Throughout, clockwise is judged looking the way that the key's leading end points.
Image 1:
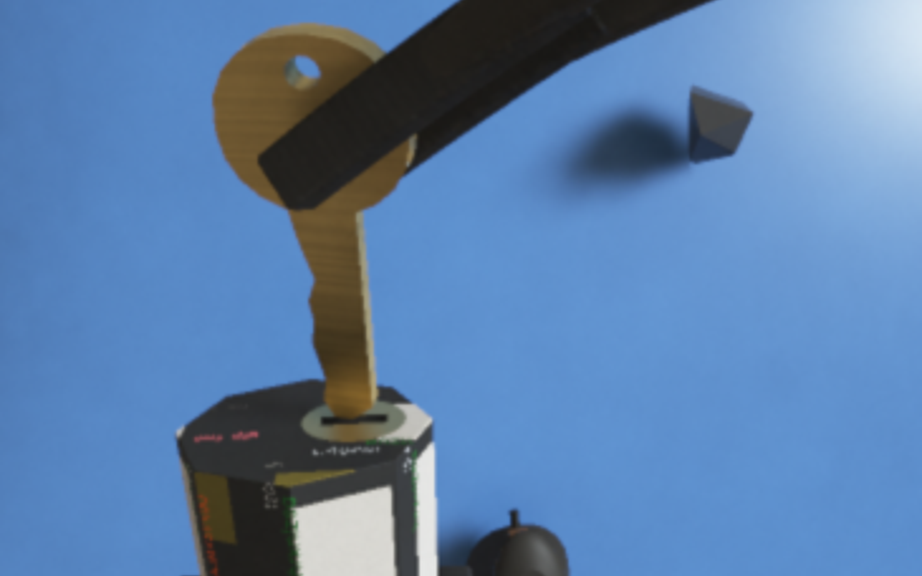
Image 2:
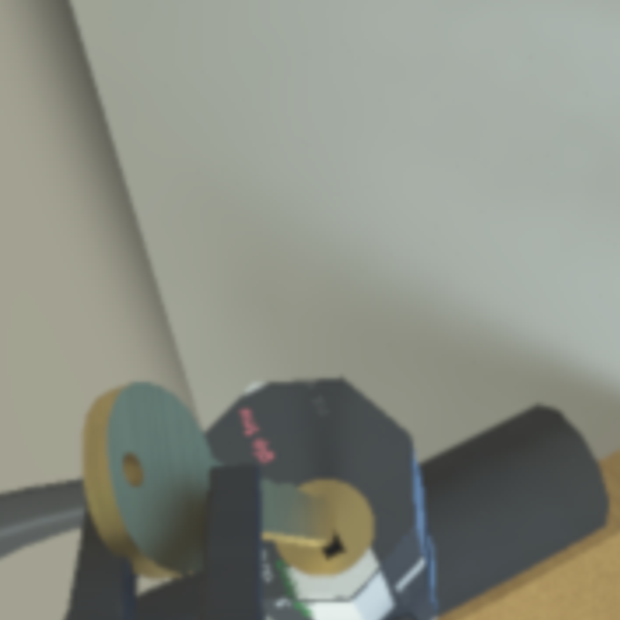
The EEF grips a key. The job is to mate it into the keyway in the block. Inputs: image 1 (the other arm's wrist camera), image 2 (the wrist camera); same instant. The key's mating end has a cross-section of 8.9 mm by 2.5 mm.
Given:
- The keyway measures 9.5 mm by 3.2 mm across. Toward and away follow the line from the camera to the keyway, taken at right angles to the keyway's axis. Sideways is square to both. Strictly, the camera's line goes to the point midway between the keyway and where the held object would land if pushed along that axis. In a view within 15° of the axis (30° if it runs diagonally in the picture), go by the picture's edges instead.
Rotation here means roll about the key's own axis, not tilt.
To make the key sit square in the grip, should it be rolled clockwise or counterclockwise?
Clockwise

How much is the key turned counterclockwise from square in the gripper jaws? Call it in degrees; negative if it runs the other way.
8
